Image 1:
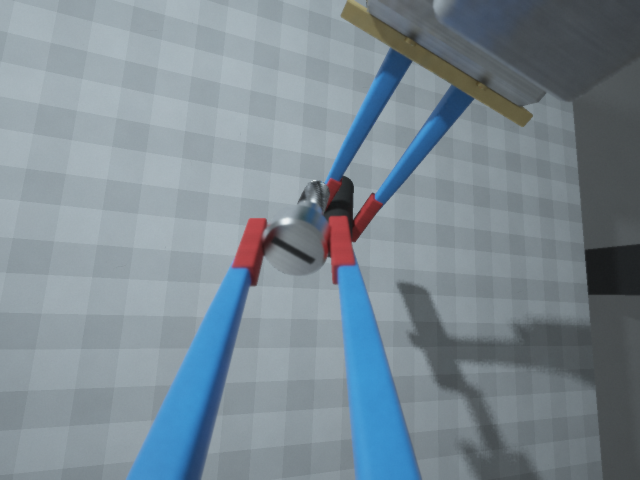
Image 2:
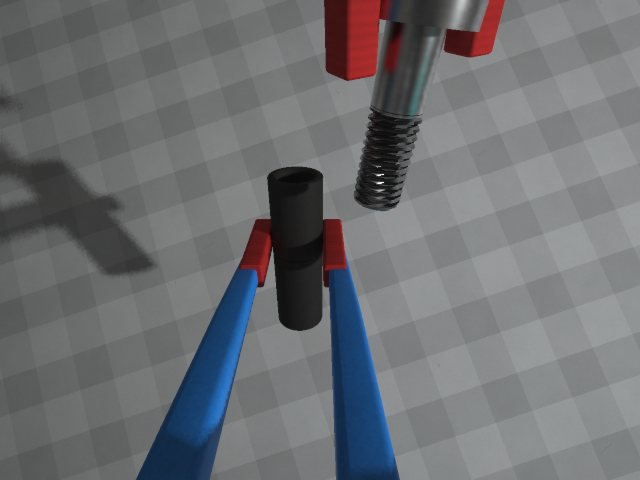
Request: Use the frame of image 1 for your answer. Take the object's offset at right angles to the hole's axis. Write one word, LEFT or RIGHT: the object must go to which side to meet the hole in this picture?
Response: RIGHT

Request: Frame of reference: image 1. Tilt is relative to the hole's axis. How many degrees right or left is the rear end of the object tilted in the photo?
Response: 4° left.

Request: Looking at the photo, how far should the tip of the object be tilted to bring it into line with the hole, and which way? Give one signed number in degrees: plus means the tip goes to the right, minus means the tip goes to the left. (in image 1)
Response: -4°

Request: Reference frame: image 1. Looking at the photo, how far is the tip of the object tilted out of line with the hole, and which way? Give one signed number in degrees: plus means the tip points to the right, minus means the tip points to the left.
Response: 4°

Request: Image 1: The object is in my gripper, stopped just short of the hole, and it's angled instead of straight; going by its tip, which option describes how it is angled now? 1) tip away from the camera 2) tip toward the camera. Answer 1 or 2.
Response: 1

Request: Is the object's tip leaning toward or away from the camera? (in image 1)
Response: It's leaning away from the camera.

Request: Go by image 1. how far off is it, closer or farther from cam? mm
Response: closer, 32 mm

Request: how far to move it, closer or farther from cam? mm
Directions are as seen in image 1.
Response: farther, 32 mm
